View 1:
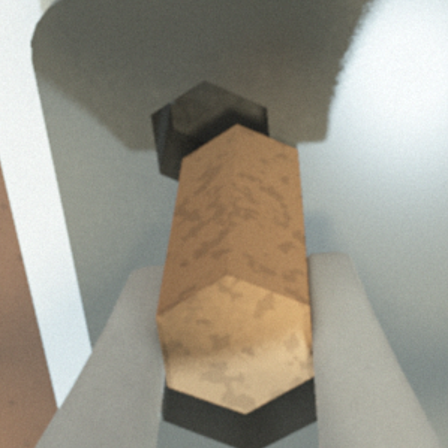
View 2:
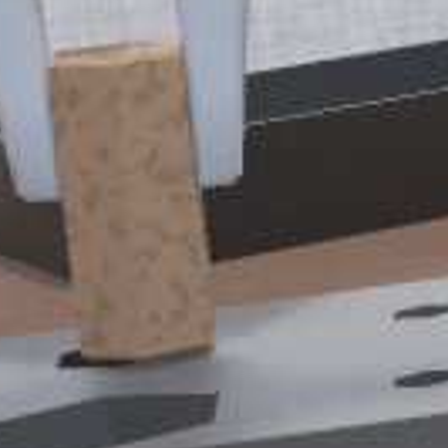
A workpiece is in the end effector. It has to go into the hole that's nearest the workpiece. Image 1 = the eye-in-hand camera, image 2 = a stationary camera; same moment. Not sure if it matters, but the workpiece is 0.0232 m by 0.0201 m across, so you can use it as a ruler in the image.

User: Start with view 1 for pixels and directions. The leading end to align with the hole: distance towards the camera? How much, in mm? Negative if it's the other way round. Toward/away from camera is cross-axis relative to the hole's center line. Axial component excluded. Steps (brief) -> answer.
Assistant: View 1: leading end at (243, 181), hole at (212, 141)
View 2: leading end at (150, 347), hole at (123, 352)
Let g be the gap along the axis, d the offset away from view 1's camera, and s the offset to the right in view 1
s ≈ 6.7 mm
In view 1 it looks 5.7 mm out along the axis: 0.45 g + 0.89 d - 0.04 s = 5.7
In view 2 it looks 0.1 mm out along the axis: 0.98 g - 0.17 d - 0.06 s = 0.1
Solving: g = 1.5 mm, d = 5.9 mm
=> +5.9

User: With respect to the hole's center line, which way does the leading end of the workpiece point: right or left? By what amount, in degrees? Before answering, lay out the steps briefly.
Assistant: Leading end at (243, 181)
30 mm back along its center line: (239, 279)
If it were straight, that would be at (230, 278)
The difference has a component of 9.6 px right
At about 6.75 px/mm, that's 9.6 / 6.75 = 1.4 mm
Its tail end leans asin(1.4 / 30) = 3° that way, so its leading end points left
=> 3° left
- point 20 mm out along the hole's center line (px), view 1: (199, 197)
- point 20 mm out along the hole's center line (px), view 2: (102, 227)
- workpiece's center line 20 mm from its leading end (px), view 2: (135, 220)
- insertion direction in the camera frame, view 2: [0.12, 0.97, 0.23]
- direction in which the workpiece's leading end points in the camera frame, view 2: [0.07, 0.97, 0.24]
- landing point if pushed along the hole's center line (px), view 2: (152, 357)
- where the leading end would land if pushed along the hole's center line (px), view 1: (244, 176)
